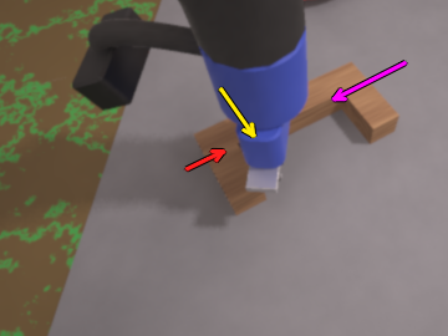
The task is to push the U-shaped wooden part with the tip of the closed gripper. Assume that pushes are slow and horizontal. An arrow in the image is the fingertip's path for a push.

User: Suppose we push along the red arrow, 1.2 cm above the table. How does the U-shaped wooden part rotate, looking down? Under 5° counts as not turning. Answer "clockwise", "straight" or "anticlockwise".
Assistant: straight
